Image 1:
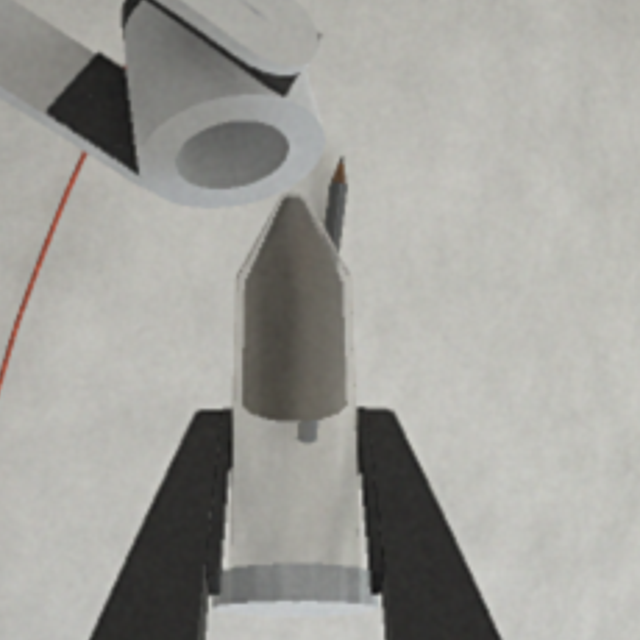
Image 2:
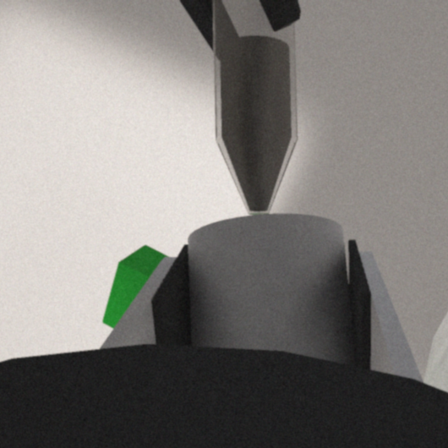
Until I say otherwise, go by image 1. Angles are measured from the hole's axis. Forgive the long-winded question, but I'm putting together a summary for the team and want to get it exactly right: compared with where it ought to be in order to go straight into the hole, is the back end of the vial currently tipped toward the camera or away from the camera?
Toward
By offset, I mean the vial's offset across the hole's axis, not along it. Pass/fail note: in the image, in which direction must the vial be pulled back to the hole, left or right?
Left
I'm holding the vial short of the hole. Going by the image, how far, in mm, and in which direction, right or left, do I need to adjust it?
8.9 mm, left
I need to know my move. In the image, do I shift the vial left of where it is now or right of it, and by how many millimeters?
Left of it, 8.9 mm
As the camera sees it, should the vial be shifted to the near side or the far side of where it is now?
the near side
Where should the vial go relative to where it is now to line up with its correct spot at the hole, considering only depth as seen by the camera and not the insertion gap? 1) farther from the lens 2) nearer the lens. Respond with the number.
2
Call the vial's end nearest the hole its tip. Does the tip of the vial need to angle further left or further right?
Further left
